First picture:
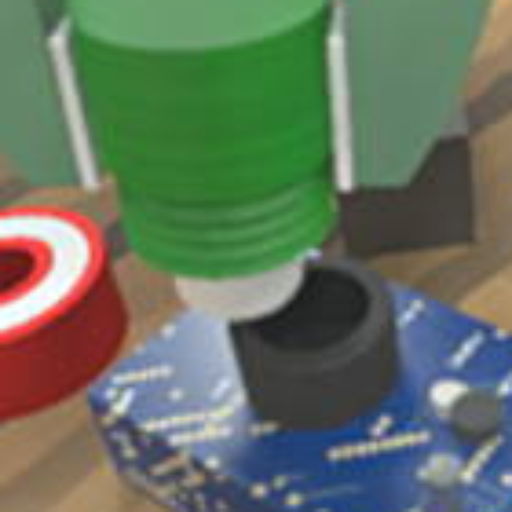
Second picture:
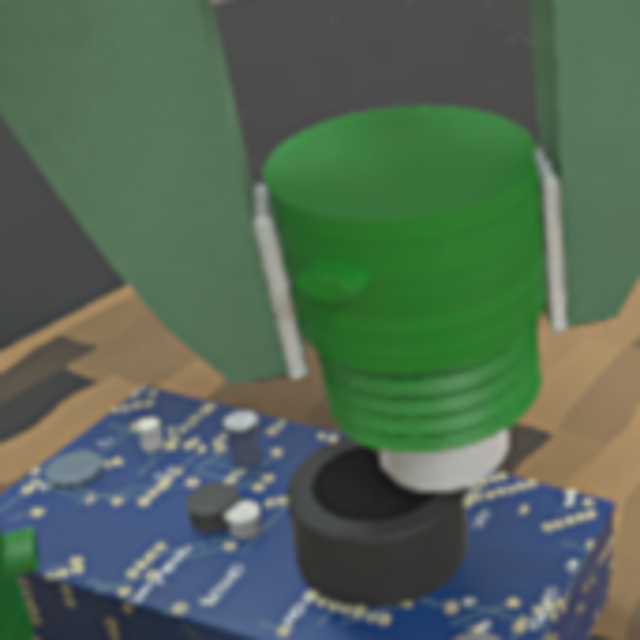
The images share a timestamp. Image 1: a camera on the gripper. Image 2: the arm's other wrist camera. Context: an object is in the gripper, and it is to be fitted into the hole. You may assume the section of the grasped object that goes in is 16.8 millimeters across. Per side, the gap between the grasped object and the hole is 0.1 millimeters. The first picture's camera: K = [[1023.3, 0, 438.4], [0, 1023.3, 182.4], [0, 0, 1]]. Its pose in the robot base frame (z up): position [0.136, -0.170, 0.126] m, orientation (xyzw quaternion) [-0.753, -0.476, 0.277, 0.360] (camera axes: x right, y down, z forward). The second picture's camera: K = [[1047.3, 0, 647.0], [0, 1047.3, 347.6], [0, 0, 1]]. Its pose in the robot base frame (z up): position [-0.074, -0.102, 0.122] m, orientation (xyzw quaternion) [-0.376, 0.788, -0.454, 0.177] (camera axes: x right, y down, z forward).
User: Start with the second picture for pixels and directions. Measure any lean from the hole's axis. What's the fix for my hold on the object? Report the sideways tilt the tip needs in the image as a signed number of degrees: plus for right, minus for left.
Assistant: -4°
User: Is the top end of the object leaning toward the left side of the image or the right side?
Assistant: Left side
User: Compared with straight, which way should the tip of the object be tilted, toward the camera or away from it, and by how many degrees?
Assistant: Toward the camera, 3°
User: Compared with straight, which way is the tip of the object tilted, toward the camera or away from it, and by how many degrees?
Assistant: Away from the camera, 3°
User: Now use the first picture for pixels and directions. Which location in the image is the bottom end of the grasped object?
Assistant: (240, 280)
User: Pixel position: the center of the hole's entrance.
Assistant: (310, 307)
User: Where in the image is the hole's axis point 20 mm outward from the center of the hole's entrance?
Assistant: (286, 192)
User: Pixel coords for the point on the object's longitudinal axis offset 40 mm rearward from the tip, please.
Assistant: (203, 12)
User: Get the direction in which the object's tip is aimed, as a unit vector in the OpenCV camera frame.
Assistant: [0.00, 0.83, 0.56]
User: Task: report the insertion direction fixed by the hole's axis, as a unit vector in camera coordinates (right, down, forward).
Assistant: [0.07, 0.81, 0.59]
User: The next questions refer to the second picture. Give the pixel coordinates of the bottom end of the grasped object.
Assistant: (445, 450)
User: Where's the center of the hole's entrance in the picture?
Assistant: (377, 480)
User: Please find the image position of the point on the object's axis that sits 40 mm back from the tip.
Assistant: (406, 178)
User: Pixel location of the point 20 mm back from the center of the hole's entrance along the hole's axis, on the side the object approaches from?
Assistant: (365, 355)
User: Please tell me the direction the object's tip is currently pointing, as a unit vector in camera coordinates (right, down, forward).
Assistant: [0.00, 0.82, 0.58]
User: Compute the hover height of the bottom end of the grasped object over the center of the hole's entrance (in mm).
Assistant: 4.5 mm
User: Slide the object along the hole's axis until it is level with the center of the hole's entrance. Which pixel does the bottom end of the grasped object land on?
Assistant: (446, 476)
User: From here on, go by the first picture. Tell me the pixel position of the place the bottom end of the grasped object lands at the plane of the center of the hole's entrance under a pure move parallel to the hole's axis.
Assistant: (246, 304)
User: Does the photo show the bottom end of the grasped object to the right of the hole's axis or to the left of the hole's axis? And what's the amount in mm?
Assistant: Left, 8.4 mm
